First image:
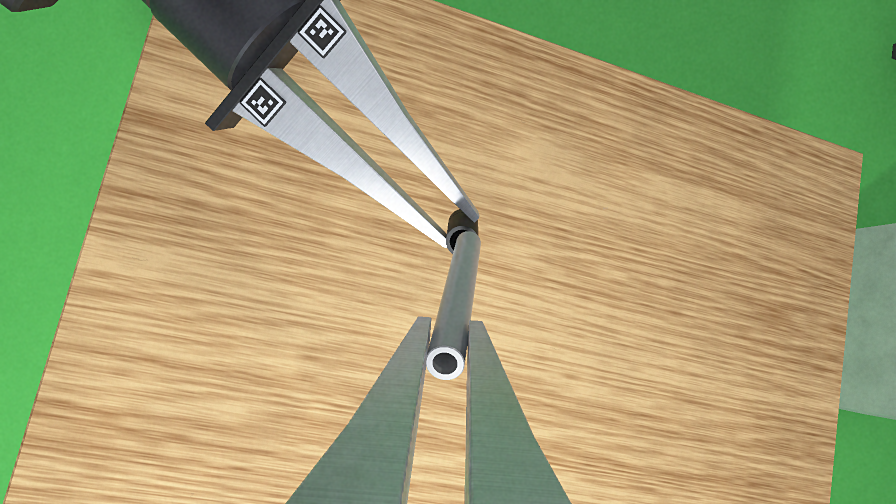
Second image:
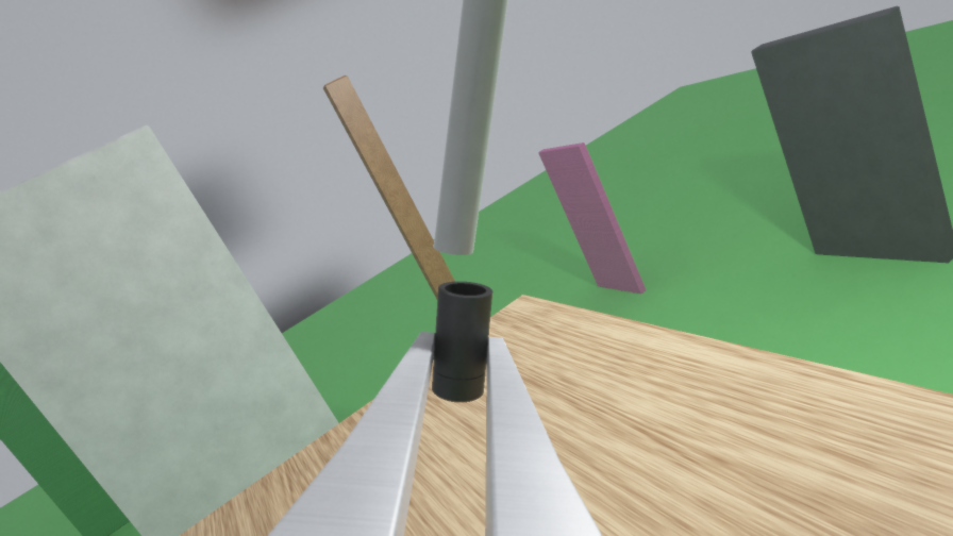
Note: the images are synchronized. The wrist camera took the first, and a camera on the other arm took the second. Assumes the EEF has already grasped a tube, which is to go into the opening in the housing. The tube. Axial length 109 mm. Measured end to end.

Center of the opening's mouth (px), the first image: (462, 241)
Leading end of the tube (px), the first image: (468, 243)
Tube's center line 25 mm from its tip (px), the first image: (464, 262)
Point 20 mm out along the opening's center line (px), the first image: (461, 255)
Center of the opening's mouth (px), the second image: (465, 289)
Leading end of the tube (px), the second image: (453, 249)
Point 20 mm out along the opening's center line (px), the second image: (470, 223)
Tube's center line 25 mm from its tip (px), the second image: (464, 164)
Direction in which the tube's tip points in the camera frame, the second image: [-0.13, 0.95, 0.29]
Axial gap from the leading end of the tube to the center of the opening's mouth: 12 mm
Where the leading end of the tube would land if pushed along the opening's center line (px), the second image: (450, 288)
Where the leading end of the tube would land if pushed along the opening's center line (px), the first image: (468, 235)

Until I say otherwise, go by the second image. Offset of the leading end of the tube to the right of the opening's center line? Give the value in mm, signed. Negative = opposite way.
-4

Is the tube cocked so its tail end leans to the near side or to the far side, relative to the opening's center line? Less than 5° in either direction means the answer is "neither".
neither

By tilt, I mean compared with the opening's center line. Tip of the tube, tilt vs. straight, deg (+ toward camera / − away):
-2°

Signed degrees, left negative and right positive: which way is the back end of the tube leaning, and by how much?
+3°

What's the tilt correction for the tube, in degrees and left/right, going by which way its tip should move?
3° right
